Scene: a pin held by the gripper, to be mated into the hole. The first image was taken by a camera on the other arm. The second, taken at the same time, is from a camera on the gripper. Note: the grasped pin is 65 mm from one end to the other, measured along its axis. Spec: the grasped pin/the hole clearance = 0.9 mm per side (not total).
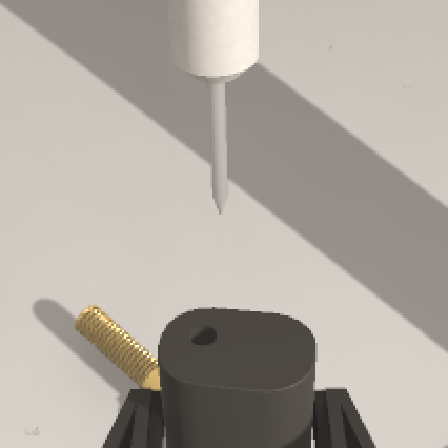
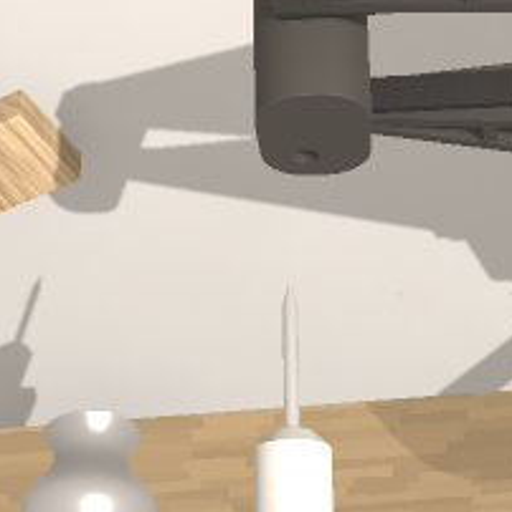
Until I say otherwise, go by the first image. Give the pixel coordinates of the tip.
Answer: [220, 213]
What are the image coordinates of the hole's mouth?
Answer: [203, 335]
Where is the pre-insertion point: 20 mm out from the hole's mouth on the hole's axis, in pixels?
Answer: [196, 219]
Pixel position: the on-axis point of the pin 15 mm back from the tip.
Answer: [217, 108]
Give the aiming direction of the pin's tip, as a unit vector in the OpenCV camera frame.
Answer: [0.02, 0.75, 0.66]
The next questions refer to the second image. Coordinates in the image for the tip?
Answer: [289, 283]
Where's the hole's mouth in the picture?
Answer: [304, 156]
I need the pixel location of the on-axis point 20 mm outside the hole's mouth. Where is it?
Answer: [307, 294]
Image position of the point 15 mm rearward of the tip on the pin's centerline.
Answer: [291, 396]
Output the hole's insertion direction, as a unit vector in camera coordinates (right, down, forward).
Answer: [-0.01, -0.96, 0.29]
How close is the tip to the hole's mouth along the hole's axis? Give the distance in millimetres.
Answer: 19.4 mm
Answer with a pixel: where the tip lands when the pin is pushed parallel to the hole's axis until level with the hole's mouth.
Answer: [287, 147]
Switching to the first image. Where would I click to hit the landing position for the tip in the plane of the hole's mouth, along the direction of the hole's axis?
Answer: [224, 326]
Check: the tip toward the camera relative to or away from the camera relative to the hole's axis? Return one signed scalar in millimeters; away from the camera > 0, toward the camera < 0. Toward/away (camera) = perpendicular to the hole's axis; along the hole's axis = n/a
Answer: 1.5
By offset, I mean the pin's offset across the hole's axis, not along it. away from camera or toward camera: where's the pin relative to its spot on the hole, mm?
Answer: away from camera, 1.5 mm
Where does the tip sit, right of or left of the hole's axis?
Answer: right
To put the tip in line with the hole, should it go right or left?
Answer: left
